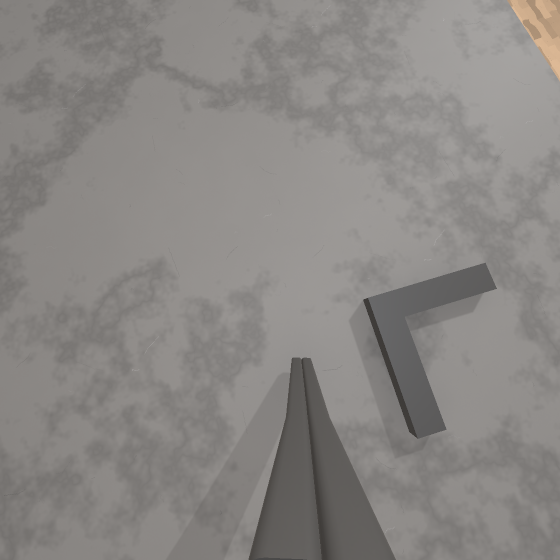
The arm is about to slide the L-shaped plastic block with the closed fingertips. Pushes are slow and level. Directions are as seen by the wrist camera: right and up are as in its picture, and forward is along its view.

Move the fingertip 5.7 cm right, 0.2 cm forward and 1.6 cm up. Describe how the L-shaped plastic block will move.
It slides along with almost no turn.
